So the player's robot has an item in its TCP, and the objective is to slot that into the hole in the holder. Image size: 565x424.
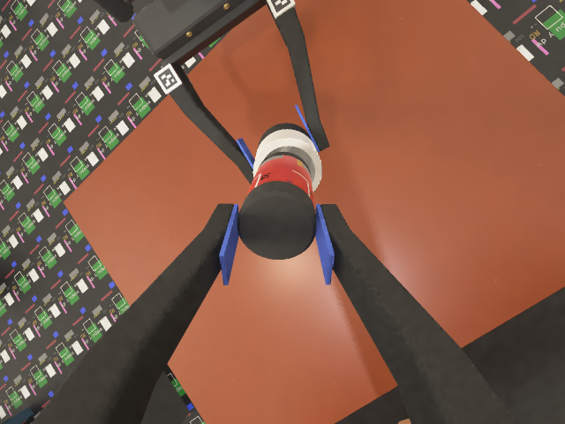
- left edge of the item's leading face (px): (259, 178)
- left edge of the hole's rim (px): (260, 175)
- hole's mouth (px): (287, 173)
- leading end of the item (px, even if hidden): (283, 177)
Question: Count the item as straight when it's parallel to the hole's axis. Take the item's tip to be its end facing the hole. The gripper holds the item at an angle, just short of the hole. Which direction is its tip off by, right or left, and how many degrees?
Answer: Right, 4 degrees
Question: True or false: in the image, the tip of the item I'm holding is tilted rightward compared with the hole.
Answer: True
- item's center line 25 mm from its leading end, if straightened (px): (284, 191)
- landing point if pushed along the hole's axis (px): (283, 173)
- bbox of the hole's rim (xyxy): [260, 146, 315, 197]
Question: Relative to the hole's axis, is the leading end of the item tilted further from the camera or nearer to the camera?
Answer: further
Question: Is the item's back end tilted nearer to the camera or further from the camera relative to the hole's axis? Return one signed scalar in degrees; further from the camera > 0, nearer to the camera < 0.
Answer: -3
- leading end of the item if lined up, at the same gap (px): (288, 176)
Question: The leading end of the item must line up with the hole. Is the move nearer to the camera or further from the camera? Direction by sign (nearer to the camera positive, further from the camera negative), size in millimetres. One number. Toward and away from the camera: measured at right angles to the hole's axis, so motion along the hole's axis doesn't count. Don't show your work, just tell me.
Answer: 0.4
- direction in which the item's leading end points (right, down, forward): [0.06, -0.46, 0.88]
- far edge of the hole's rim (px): (289, 197)
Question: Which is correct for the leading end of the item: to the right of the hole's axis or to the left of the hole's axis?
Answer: left
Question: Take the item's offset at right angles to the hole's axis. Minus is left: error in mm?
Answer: -3.5 mm
